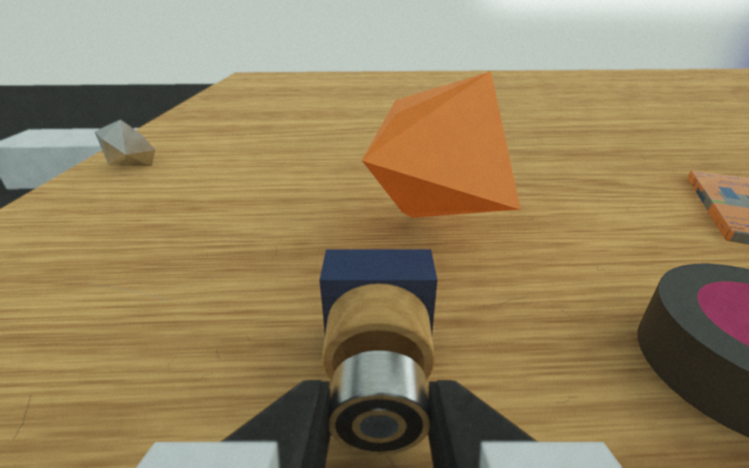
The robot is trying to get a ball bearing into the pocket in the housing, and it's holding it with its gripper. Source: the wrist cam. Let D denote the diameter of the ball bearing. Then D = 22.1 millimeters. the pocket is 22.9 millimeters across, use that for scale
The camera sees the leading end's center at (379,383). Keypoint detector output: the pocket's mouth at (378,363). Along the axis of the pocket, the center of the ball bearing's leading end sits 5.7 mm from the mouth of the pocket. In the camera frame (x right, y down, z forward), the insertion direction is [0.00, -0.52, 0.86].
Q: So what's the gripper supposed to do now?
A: It's lined up and straight, so slide it straight in.

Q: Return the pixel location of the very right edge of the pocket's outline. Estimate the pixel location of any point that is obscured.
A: (424,363)

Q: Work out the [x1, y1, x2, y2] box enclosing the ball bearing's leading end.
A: [332, 351, 425, 411]

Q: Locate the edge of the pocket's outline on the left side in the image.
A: (332,363)

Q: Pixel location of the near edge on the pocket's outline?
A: (378,330)

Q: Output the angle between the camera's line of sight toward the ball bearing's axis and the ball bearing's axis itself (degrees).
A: 52 degrees

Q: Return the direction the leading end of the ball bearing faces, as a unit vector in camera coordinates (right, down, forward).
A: [0.00, -0.52, 0.86]

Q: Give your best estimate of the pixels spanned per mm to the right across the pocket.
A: 4.0

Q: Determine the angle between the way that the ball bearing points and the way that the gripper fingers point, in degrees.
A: 18 degrees

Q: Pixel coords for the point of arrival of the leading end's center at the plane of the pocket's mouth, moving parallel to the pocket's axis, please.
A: (379,364)
